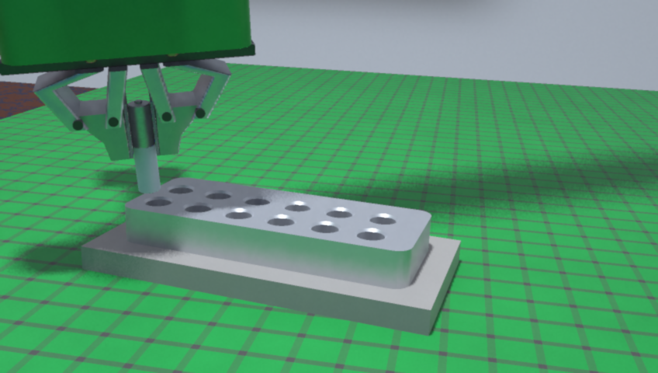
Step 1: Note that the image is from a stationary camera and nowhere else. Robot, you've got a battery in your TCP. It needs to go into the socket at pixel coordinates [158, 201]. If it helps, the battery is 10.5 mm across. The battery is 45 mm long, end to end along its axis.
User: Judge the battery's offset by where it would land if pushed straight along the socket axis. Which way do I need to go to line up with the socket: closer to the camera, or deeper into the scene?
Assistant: Deeper into the scene.
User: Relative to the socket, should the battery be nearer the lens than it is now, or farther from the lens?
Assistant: Farther
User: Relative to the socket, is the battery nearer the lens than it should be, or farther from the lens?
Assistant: Nearer
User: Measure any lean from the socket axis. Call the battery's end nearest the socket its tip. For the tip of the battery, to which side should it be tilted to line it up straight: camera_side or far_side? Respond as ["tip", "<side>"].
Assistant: ["tip", "camera_side"]
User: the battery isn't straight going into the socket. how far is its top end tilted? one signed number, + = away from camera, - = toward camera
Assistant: -7.4°
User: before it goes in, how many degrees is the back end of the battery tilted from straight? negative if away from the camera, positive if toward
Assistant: +7.4°
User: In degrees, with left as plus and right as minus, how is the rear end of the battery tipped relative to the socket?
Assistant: +4.5°
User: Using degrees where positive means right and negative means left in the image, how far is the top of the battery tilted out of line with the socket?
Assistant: -4.5°
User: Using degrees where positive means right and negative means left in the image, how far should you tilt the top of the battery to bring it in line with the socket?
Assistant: 4.5°
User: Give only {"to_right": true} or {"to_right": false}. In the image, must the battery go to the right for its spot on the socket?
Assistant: {"to_right": true}
